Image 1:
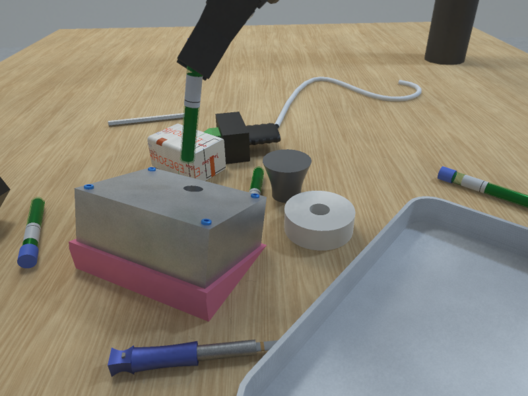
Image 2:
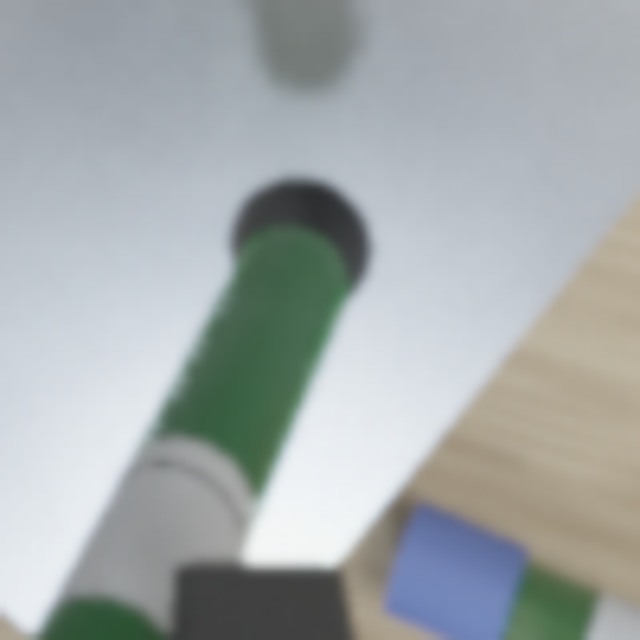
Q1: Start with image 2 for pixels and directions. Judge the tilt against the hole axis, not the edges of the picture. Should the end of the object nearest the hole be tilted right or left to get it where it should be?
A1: left
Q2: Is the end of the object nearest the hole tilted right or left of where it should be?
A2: right
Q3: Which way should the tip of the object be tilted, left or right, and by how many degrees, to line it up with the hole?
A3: Left, 9.6 degrees
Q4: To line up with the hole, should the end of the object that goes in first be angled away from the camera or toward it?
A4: away
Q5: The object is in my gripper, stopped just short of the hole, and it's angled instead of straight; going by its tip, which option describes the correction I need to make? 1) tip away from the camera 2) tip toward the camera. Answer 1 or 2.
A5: 1
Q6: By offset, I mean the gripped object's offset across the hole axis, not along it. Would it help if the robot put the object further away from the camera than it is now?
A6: Yes
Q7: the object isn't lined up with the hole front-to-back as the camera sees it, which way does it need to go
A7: back, away from the camera
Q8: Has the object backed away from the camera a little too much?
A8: No
